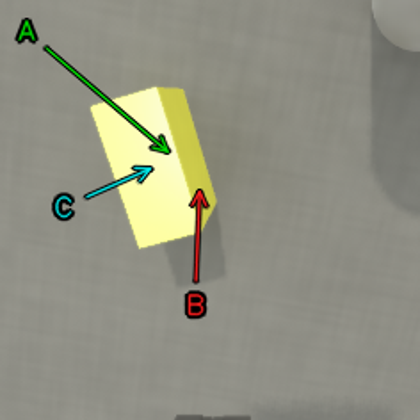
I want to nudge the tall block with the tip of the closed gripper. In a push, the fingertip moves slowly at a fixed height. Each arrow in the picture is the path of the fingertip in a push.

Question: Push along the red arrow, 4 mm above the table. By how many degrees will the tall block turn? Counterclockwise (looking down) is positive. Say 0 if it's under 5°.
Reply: 8
